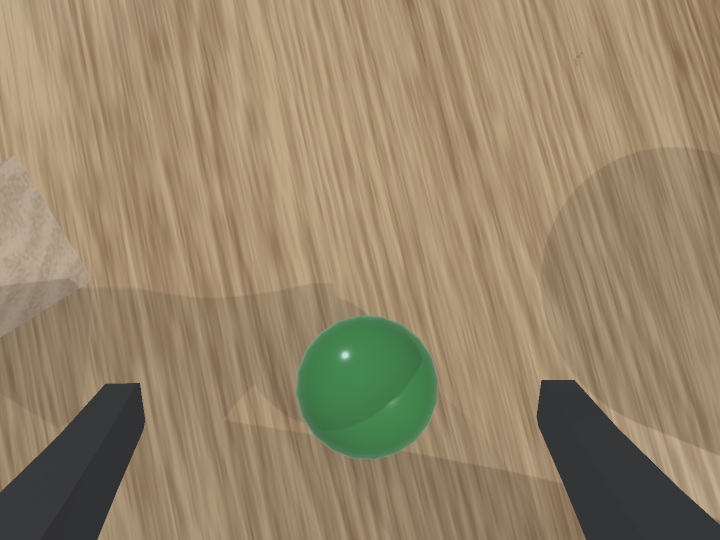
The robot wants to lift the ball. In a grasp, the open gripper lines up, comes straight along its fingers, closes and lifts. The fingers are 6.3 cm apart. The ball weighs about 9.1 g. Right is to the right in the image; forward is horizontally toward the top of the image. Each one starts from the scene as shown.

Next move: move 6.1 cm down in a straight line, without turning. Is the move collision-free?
No

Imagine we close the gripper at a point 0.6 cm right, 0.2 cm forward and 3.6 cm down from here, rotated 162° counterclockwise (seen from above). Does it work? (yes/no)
yes

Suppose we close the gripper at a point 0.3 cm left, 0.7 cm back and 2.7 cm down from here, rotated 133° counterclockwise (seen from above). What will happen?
It slips out of the fingers as they lift.

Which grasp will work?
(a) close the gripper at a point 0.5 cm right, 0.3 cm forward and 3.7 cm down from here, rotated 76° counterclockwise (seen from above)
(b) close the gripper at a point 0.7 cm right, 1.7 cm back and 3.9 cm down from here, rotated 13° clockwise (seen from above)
(a)

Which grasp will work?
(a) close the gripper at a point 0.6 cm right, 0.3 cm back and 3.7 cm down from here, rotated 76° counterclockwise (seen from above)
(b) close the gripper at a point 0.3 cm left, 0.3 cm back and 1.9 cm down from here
(a)
